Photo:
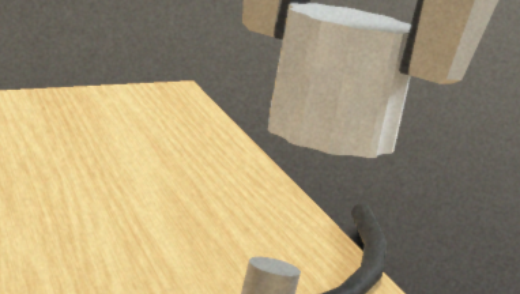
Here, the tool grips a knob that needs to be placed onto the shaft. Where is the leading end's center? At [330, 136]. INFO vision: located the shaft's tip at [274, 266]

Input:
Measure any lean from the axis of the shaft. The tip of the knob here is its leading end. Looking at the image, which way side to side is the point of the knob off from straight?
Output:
Right
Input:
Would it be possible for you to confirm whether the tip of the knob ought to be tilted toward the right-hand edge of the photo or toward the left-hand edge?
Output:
It ought to be tilted toward the left-hand edge.
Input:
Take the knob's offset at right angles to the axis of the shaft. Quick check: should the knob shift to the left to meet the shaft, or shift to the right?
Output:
It should shift to the left.
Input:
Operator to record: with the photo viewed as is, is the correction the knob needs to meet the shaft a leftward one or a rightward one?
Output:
Leftward
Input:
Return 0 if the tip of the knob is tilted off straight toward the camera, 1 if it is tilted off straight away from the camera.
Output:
1
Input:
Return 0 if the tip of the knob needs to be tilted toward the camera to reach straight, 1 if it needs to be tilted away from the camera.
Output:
0
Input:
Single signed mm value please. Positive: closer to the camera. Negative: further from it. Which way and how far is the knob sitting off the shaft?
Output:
-7
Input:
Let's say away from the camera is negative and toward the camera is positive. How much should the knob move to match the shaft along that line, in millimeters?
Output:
+7 mm
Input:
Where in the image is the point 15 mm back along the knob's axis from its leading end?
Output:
[350, 37]
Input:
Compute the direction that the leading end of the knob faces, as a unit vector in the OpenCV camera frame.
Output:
[-0.17, 0.93, 0.33]
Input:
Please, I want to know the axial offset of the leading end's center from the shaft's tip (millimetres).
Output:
20 mm
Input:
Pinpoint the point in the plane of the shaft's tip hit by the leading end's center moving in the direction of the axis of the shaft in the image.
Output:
[299, 258]
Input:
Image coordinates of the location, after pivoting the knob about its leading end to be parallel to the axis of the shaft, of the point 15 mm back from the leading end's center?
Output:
[355, 37]
